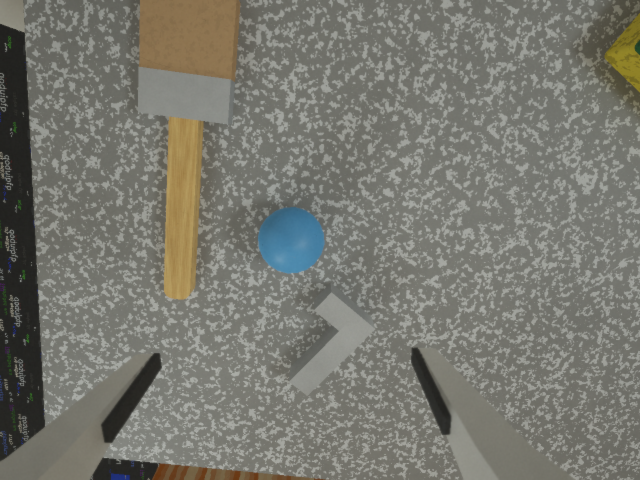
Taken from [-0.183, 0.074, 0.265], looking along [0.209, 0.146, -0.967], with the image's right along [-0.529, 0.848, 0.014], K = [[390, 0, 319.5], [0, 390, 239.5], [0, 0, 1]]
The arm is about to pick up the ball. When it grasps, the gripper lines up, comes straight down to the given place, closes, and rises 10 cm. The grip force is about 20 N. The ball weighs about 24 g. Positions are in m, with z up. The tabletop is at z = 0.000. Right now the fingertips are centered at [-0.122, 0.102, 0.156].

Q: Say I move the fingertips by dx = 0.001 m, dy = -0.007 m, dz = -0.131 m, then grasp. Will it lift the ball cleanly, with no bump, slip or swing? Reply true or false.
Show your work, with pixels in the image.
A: Open fingertips: [229, 241] and [352, 239]
Their height above the table: 0.025 m
Way in: clear.
The fingers overlap it by 0.018 m from their tips.
Width at the pads: 0.040 m
Once gripped, the pads press on it about 10° from head-on.
Weight: about 24 g
Center of mass: [291, 240], 0.001 m horizontally from the middle of where it's gripped
The pads can hold that.
Answer: true

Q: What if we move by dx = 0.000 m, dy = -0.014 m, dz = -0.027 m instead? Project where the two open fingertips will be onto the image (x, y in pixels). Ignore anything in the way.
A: [154, 302] and [363, 298]

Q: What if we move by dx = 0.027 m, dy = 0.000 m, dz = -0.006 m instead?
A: [132, 410] and [361, 405]
